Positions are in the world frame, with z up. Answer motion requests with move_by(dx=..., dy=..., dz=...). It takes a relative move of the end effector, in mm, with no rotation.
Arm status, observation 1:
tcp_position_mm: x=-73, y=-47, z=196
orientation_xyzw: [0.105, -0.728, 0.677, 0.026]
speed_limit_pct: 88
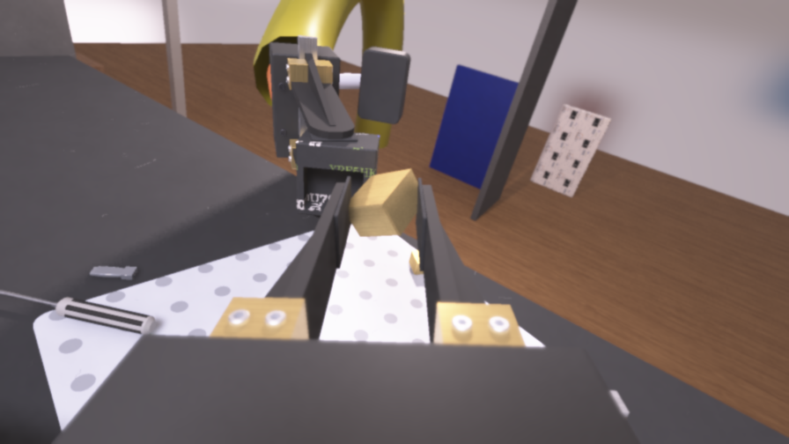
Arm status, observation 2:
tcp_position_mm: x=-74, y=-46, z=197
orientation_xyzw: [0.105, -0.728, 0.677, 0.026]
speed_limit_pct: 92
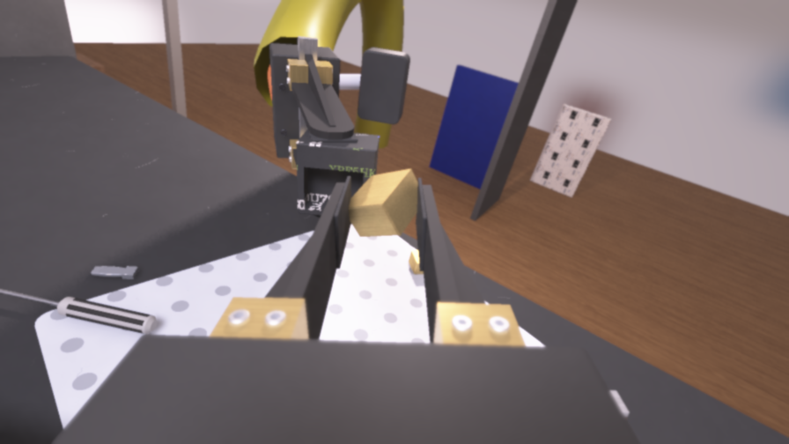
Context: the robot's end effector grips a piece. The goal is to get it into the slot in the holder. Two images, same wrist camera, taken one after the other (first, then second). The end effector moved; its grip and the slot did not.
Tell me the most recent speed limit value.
92%
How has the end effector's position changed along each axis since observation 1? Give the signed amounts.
x=-1, y=1, z=1
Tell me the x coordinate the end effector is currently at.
-74
